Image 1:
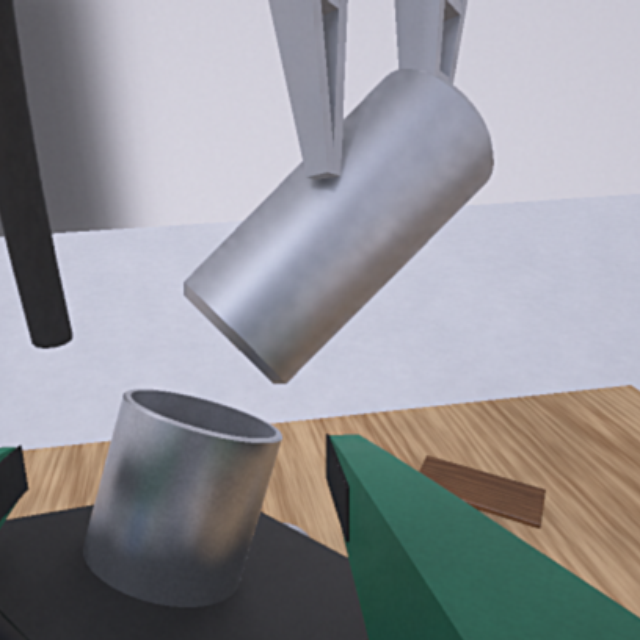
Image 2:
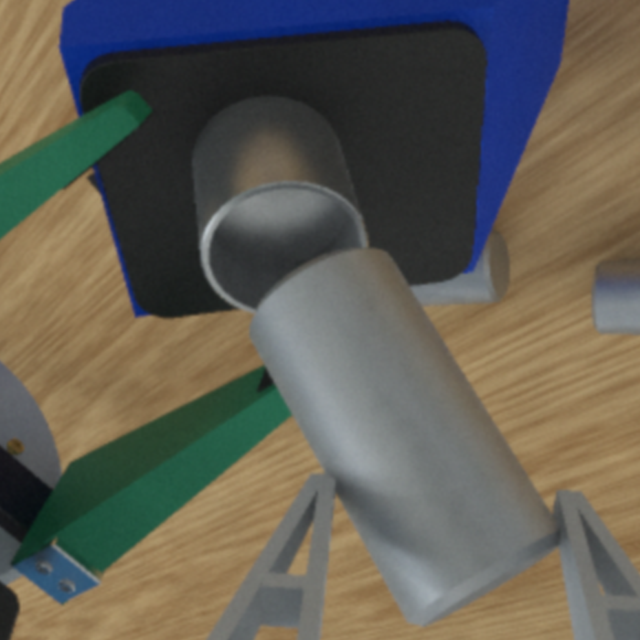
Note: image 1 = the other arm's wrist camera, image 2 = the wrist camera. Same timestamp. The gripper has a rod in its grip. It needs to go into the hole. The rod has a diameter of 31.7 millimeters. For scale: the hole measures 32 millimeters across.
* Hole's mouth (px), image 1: (204, 412)
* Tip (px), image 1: (228, 340)
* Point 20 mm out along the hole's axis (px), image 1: (229, 322)
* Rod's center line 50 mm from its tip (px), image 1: (389, 177)
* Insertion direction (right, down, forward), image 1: [-0.27, 0.96, 0.10]
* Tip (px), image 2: (317, 292)
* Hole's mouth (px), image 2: (286, 254)
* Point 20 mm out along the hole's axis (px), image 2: (298, 317)
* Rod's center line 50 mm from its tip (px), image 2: (447, 512)
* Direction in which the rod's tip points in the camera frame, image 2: [-0.49, -0.83, 0.28]
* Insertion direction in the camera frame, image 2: [-0.20, -0.71, 0.67]
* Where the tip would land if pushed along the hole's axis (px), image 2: (306, 243)
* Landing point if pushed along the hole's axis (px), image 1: (209, 409)
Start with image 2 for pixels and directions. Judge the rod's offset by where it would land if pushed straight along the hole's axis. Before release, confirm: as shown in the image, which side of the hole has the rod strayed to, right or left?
Right
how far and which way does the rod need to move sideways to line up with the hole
4.6 mm left
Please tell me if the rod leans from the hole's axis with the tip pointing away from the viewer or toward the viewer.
Toward
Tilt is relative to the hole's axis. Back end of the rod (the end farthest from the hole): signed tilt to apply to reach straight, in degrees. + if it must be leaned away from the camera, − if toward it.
-24°
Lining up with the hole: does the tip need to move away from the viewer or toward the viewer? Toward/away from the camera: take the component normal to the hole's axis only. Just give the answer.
Away
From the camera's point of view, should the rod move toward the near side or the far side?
Toward the far side.
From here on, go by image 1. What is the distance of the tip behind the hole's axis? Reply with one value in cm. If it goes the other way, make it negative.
0.49
